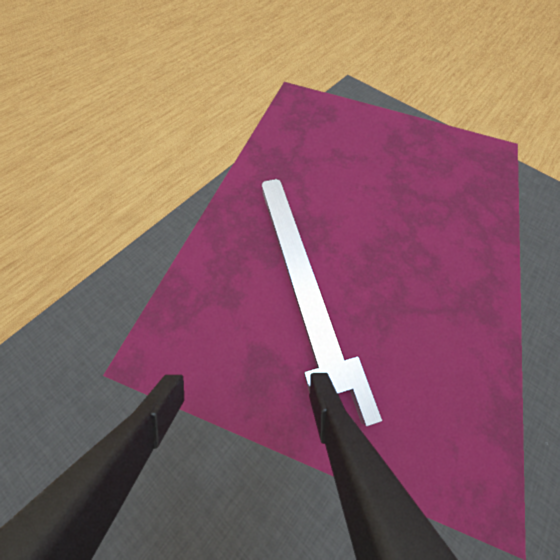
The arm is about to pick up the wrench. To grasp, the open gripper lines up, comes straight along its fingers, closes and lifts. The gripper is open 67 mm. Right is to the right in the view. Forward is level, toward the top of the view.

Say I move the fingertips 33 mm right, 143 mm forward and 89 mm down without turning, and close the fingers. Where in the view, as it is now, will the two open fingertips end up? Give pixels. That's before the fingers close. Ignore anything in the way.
(260, 244) and (321, 244)

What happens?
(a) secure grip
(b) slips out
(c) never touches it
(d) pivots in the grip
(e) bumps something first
b
